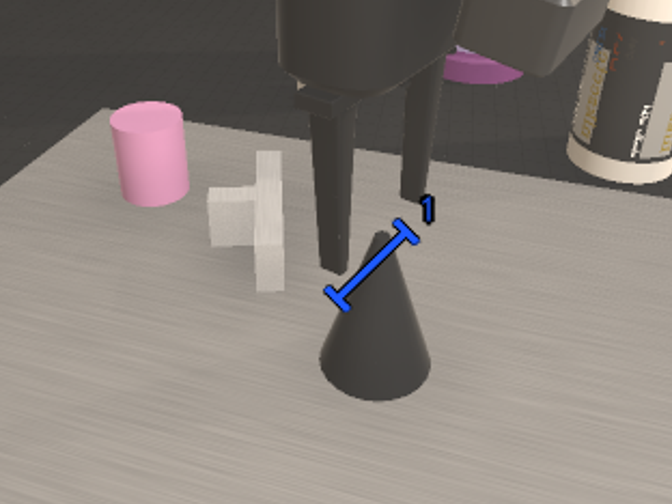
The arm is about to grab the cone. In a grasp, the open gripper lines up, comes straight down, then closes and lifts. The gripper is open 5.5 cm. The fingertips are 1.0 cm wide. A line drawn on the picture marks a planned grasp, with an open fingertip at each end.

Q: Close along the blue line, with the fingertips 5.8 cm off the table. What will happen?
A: It's held firmly, and lifts cleanly.
